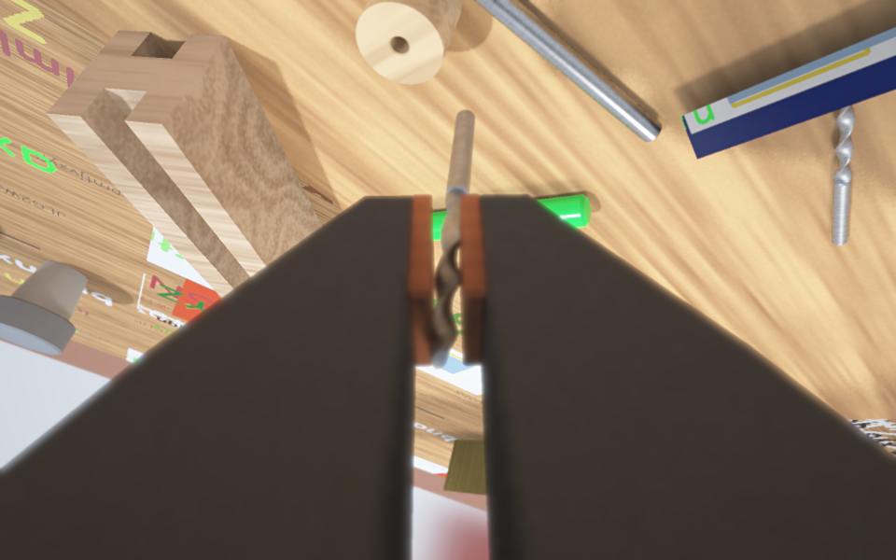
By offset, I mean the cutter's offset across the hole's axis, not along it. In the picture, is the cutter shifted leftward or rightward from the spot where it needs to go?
It's shifted rightward.

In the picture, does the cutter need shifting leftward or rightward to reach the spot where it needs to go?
It needs shifting leftward.

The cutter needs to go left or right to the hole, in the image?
Left

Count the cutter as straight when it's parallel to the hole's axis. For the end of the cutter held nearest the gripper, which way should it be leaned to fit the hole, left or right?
left

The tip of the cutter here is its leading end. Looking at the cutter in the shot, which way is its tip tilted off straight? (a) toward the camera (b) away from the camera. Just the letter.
b

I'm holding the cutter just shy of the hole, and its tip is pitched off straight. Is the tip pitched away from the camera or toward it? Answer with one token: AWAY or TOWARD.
AWAY

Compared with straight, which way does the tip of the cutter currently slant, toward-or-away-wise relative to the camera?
Away from the camera
